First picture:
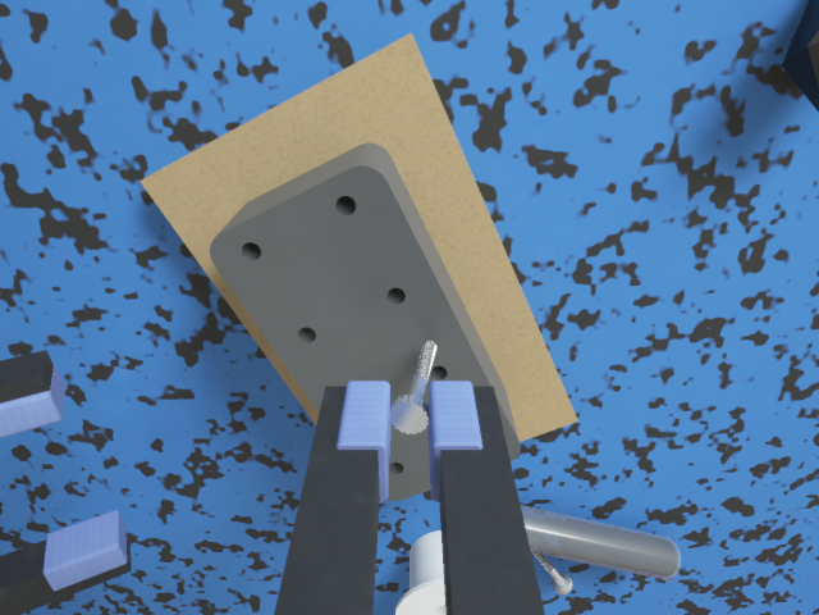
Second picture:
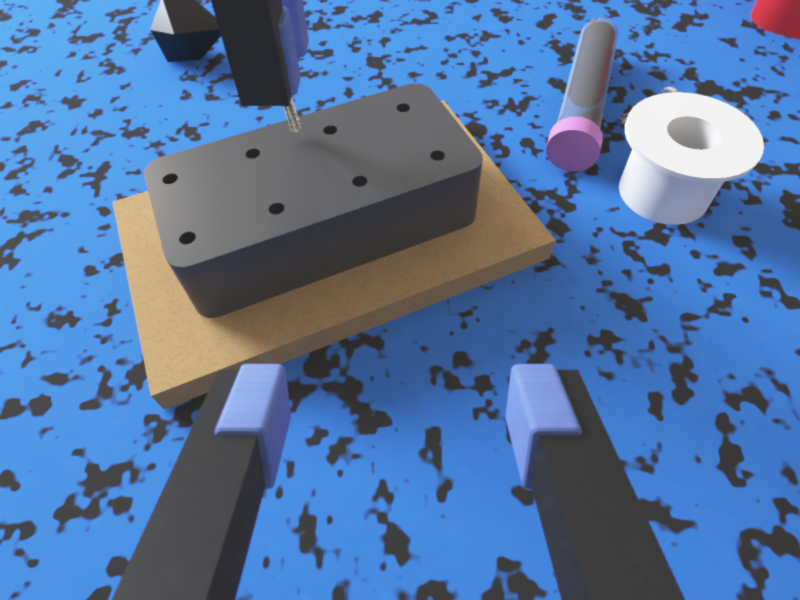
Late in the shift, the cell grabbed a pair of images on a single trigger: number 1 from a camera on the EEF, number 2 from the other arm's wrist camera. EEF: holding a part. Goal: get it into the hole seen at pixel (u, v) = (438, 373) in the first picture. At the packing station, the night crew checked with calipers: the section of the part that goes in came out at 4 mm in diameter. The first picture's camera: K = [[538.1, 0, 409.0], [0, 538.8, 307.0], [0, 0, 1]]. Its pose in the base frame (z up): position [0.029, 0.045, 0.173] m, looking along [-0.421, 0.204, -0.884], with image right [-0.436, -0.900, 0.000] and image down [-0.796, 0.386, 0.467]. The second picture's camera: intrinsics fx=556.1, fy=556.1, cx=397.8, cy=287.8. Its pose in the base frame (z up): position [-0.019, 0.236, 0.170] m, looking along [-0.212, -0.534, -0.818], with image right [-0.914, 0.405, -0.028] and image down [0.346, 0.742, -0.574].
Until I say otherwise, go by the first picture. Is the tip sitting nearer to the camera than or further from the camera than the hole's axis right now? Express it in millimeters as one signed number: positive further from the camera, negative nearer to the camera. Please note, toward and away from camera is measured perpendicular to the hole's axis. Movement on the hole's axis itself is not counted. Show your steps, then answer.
The first picture: tip at (430,346), hole at (438,373)
The second picture: tip at (295,127), hole at (330,129)
Let g be the gap along the axis, d the offset away from the first picture's camera, and s the offset to the right in the first picture
s ≈ -1.9 mm
In the first picture it looks -7.7 mm out along the axis: 0.57 g + 0.82 d + 0.01 s = -7.7
In the second picture it looks 2.2 mm out along the axis: 0.78 g - 0.08 d + 0.62 s = 2.2
Solving: g = 3.1 mm, d = -11.6 mm
Final answer: -11.6
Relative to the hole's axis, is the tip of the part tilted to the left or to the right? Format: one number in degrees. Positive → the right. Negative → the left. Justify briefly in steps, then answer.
Tip at (430,346)
30 mm back along its center line: (410,411)
If it were straight, that would be at (434,414)
The difference has a component of 23.7 px to the left
At about 4.23 px/mm, that's 23.7 / 4.23 = 5.6 mm
Its tail end leans asin(5.6 / 30) = 11° that way, so its tip points to the right
Final answer: 11
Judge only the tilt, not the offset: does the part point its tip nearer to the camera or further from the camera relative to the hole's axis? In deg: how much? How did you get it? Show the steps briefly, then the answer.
Tip at (430,346)
30 mm back along its center line: (410,411)
If it were straight, that would be at (434,414)
The difference has a component of 2.6 px nearer to the camera
At about 3.36 px/mm, that's 2.6 / 3.36 = 0.8 mm
Its tail end leans asin(0.8 / 30) = 2° that way, so its tip points further from the camera
Final answer: Further, 2°
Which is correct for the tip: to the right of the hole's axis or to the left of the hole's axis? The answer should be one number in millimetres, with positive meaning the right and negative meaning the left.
-1.9
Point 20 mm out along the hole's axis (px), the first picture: (442,416)
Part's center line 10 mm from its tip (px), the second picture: (289,107)
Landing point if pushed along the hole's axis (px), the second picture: (297,135)
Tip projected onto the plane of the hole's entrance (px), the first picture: (429,340)
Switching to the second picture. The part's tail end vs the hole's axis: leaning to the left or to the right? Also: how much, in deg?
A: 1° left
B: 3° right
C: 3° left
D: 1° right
C
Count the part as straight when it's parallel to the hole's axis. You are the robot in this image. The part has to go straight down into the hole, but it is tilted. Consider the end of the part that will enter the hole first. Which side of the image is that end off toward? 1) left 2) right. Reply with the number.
2
